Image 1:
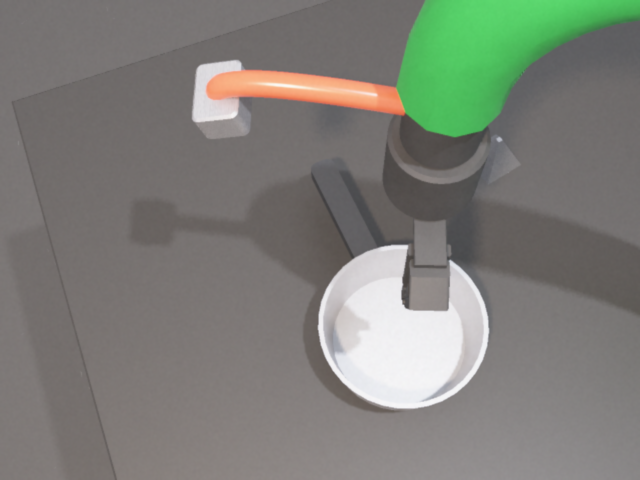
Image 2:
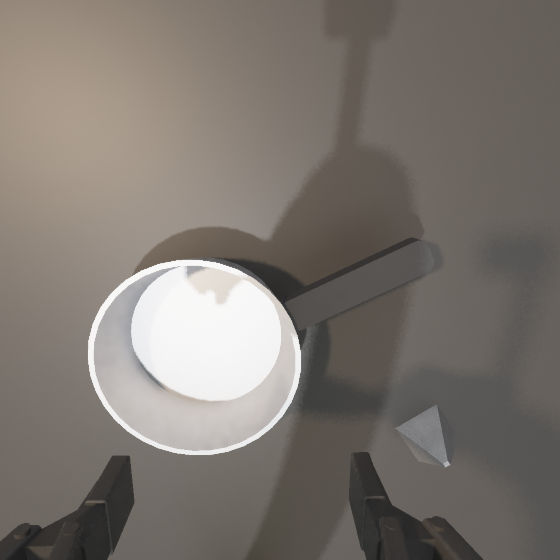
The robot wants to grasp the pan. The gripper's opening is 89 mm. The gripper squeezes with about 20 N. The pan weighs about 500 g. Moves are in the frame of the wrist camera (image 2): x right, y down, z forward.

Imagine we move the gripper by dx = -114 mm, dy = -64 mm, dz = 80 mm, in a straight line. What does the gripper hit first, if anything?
Nothing
